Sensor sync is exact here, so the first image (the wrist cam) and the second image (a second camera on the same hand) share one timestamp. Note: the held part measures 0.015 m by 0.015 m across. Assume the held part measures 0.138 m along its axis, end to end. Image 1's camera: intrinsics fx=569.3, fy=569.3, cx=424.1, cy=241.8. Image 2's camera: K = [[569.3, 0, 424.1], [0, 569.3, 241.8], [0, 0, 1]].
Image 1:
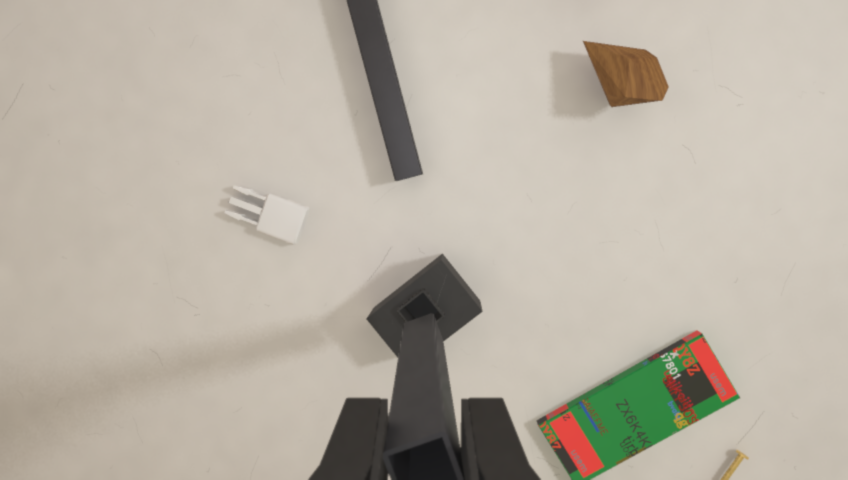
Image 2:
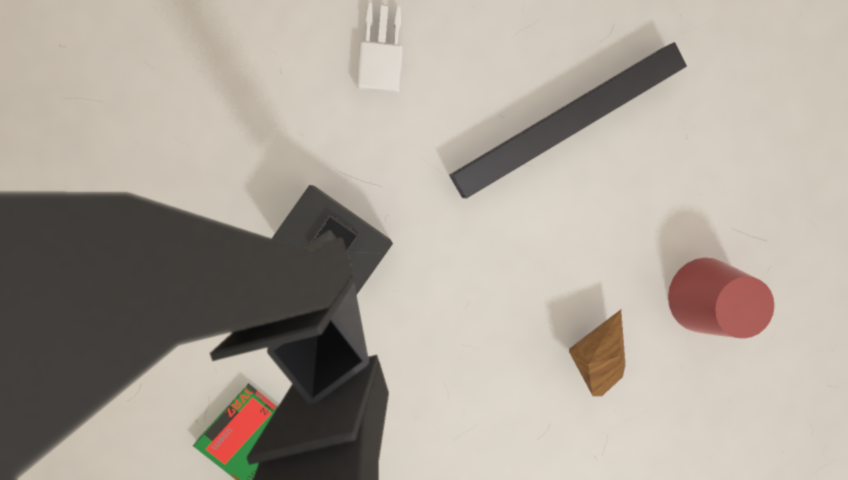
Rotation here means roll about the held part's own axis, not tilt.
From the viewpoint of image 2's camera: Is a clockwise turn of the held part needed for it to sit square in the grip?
Yes
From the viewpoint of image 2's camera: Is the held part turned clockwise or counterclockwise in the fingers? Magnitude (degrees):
19.7° counterclockwise
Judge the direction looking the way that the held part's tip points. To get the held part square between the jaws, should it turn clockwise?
Yes
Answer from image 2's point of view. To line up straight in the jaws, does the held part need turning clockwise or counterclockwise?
Clockwise
